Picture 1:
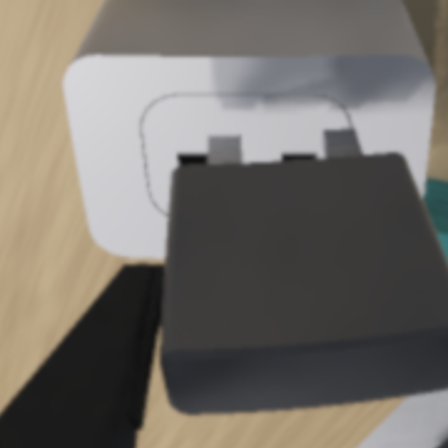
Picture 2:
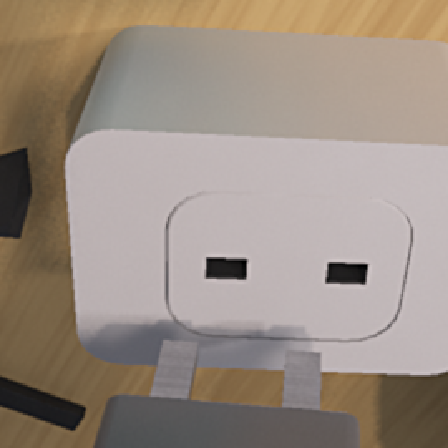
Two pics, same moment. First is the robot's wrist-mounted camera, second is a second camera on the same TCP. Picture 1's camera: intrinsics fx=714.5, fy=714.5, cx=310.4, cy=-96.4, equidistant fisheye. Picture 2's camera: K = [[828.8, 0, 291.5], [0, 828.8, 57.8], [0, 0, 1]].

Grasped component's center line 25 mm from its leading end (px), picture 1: [295, 223]
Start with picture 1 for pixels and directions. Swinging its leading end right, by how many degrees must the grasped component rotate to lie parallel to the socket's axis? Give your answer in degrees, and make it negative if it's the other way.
+4
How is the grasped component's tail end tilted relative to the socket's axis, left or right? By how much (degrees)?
4 degrees right
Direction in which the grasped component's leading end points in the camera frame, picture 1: [-0.12, -0.27, 0.95]
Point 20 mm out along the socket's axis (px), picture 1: [244, 225]
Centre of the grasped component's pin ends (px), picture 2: [242, 352]
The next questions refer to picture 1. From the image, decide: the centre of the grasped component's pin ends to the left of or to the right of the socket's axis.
Right
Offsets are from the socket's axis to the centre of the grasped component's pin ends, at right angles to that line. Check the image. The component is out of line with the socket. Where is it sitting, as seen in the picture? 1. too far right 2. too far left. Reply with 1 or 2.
1
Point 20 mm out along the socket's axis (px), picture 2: [288, 359]
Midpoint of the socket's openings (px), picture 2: [286, 271]
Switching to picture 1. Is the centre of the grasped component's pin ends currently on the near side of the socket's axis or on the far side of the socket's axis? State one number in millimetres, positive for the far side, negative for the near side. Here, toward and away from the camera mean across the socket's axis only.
-12
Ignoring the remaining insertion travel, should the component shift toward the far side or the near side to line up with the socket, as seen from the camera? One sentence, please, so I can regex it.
It should shift toward the far side.
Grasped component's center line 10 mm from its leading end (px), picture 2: [236, 398]
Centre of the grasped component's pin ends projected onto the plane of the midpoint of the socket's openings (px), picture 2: [243, 317]
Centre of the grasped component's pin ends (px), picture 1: [282, 139]
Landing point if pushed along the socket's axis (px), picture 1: [281, 116]
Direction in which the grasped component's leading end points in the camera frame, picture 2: [0.05, -0.48, 0.88]
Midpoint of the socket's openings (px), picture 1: [247, 163]
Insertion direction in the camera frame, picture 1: [-0.05, -0.28, 0.96]
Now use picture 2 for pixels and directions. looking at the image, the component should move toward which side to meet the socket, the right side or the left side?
the right side
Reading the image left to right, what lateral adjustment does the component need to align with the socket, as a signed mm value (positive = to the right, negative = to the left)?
+8 mm
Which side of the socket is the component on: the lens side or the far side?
the far side
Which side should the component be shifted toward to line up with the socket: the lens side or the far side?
the lens side
